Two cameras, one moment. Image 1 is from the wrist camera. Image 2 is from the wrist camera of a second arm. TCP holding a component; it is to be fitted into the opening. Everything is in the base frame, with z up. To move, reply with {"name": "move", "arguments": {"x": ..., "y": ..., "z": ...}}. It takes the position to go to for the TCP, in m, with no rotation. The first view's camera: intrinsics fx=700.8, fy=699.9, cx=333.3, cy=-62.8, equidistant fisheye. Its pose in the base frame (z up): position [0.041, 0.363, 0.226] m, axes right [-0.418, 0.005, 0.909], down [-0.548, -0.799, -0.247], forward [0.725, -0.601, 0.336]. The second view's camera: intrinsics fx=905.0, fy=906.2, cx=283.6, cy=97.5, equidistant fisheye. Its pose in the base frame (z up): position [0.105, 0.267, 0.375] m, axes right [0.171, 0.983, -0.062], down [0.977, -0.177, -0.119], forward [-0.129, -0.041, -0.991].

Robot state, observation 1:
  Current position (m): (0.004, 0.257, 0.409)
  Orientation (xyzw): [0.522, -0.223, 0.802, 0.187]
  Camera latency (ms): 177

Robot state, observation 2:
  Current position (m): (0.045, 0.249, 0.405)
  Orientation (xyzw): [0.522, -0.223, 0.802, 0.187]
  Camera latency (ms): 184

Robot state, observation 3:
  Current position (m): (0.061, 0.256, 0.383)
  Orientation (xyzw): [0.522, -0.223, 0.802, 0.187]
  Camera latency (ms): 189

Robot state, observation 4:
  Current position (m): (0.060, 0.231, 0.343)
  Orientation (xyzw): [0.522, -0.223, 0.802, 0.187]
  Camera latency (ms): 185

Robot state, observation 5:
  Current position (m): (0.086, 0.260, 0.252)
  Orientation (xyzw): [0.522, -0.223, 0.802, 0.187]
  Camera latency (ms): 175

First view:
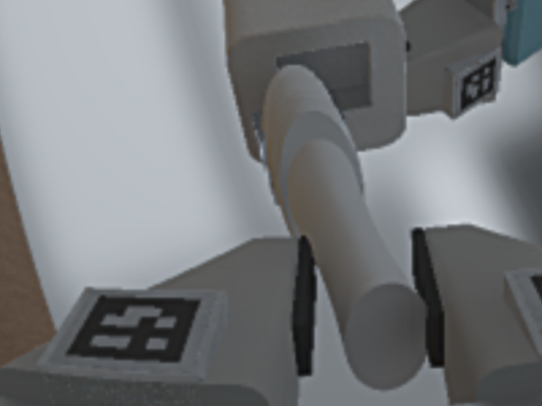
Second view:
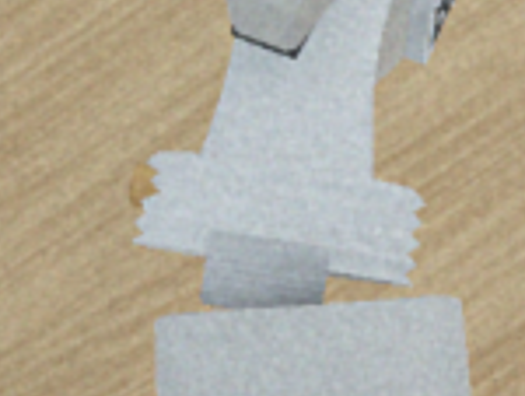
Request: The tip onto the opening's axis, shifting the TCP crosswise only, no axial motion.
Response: {"name": "move", "arguments": {"x": 0.085, "y": 0.270, "z": 0.258}}
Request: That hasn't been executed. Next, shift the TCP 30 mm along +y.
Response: {"name": "move", "arguments": {"x": 0.086, "y": 0.290, "z": 0.252}}
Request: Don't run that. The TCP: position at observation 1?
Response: (0.004, 0.257, 0.409)
